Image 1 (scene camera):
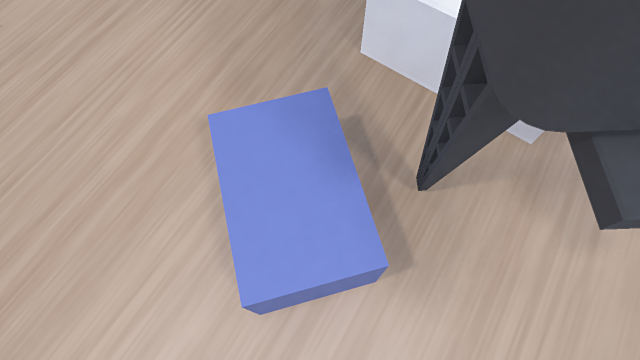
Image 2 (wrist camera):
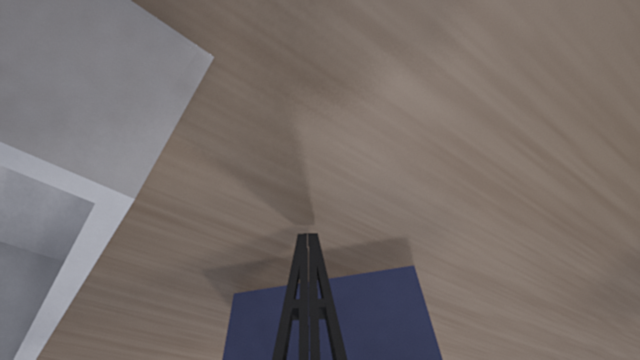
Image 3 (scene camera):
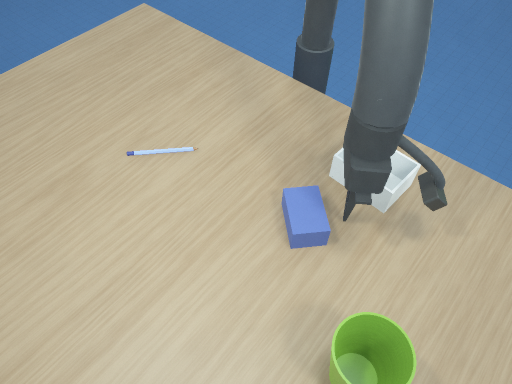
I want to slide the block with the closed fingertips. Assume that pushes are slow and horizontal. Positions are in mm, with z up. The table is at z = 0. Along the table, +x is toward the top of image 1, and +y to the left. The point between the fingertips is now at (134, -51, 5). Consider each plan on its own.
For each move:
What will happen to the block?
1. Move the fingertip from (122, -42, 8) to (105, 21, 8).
It slides, and turns clockwise by about 30° (seen from above).
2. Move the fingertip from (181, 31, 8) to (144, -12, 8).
It slides, and turns clockwise by about 35° (seen from above).
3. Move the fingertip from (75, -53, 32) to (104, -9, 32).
It slides, and turns clockwise by about 10° (seen from above).
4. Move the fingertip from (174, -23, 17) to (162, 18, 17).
It slides, and turns counterclockwise by about 20° (seen from above).
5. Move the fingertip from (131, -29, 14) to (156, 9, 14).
It slides, and turns counterclockwise by about 20° (seen from above).
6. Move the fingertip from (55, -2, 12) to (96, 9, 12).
It slides along with almost no turn.
